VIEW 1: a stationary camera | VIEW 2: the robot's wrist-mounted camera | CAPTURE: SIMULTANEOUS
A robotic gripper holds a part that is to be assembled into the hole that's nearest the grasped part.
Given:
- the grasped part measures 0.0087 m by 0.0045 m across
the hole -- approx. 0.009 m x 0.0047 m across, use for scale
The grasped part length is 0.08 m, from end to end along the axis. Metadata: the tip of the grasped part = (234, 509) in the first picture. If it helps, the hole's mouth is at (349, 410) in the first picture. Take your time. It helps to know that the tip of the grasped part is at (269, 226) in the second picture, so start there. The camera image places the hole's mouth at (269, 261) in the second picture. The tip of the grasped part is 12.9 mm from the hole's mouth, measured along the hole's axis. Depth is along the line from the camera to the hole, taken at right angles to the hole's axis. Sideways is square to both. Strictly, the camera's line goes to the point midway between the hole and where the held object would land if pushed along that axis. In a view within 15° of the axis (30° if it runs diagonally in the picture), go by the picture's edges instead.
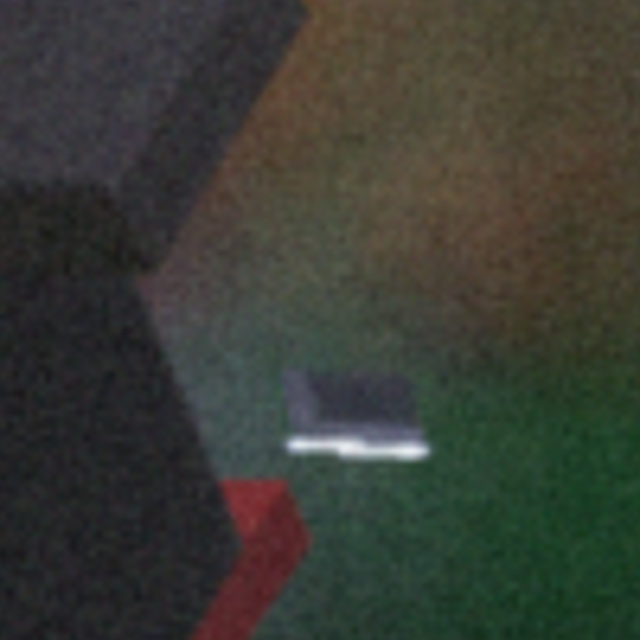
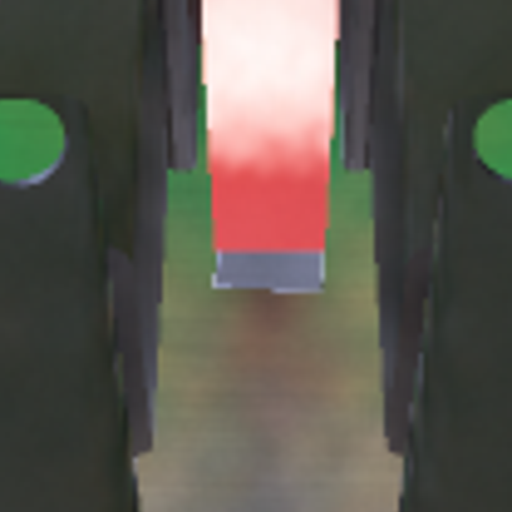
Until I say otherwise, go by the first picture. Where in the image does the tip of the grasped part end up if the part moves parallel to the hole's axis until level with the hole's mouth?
(348, 410)
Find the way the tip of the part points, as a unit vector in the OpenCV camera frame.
[0.38, -0.65, 0.66]
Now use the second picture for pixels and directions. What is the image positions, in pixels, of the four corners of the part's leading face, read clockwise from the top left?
(215, 202), (323, 202), (324, 250), (214, 250)
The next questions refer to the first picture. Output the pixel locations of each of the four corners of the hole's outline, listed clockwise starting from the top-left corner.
(275, 370), (407, 377), (423, 451), (291, 443)
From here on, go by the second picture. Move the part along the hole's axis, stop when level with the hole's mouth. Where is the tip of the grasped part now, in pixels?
(269, 262)
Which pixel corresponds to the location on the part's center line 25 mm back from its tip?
(269, 56)
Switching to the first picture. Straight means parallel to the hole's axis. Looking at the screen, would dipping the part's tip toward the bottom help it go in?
Yes
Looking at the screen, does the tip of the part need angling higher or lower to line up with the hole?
Lower
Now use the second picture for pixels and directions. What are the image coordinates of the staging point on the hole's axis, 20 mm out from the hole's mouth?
(269, 203)
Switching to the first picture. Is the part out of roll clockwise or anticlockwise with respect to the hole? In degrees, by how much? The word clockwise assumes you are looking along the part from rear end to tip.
Anticlockwise, 1 degree
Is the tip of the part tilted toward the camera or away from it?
toward
